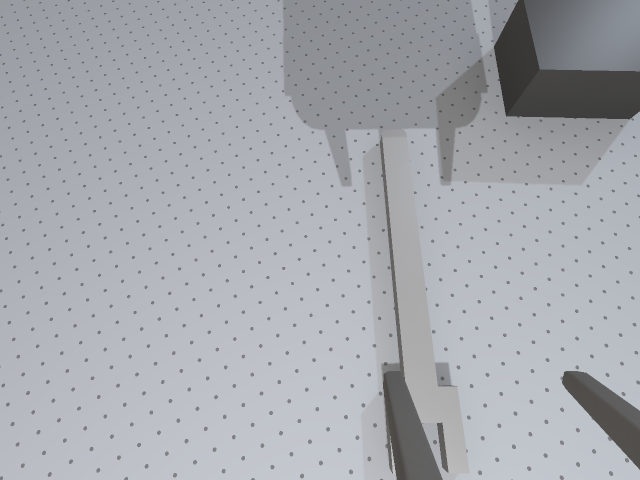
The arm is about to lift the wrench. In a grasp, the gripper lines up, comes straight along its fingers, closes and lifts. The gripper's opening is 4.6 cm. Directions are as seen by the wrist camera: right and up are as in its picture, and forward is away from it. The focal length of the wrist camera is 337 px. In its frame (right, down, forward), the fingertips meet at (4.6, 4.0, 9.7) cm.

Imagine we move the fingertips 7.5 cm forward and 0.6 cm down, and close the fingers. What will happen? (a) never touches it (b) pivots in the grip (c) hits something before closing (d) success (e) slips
d
